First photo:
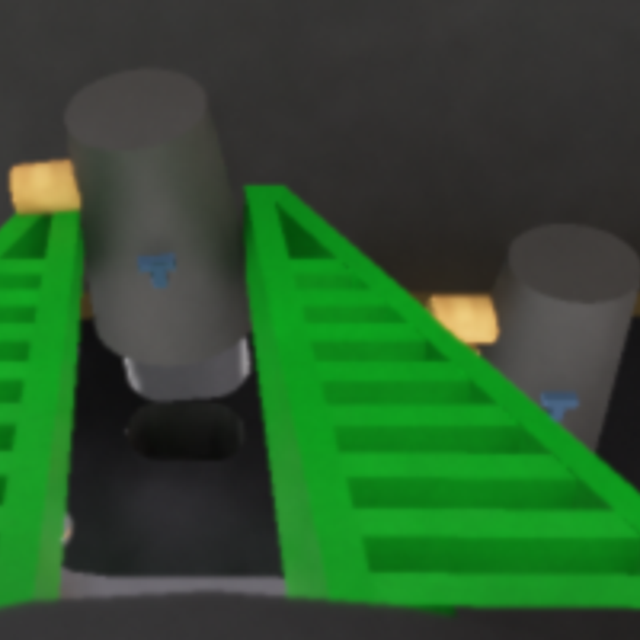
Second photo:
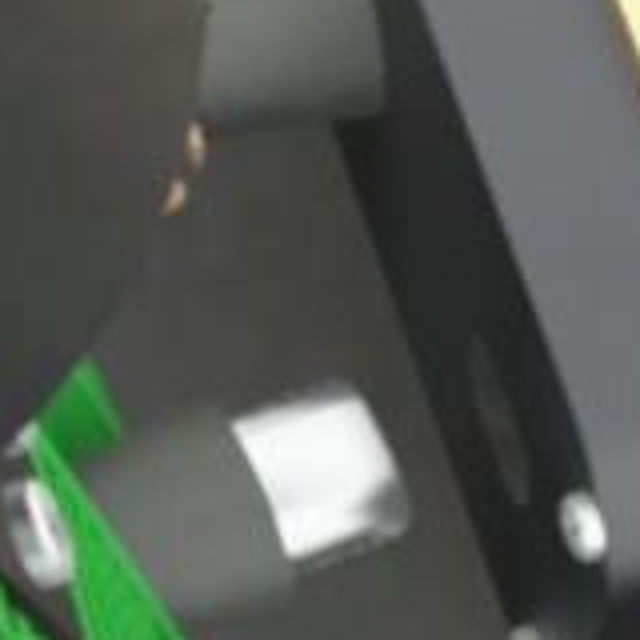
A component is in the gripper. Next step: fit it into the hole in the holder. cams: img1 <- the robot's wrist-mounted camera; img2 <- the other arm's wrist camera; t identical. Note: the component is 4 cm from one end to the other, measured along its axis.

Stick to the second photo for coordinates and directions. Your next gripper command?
Swing the component's rear end 7° toward the top of the picture and 4° to the far side, pivoting on its tip. Move the component 1 mm to the near side. Then slide it straight in.
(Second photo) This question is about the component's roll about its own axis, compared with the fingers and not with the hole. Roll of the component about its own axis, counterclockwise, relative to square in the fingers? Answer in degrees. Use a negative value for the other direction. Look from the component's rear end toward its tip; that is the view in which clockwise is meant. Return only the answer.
0
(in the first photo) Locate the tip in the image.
(189, 371)
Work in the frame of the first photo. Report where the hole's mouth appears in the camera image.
(185, 431)
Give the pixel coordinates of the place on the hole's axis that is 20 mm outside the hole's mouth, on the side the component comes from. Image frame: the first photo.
(189, 320)
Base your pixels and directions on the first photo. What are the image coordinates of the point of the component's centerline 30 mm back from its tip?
(150, 185)
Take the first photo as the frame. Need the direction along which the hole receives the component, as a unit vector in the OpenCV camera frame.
[0.03, 0.70, 0.71]
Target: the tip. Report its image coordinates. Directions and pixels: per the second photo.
(372, 453)
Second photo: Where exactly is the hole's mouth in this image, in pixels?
(498, 420)
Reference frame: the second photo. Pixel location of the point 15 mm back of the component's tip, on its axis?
(195, 521)
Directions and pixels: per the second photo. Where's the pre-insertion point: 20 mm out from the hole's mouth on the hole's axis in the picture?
(249, 480)
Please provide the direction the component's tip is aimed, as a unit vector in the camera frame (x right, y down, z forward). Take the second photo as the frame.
[0.92, -0.34, 0.18]
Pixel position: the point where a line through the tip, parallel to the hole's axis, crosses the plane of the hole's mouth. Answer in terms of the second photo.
(495, 424)
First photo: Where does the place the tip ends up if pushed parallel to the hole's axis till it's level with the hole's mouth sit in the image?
(187, 423)
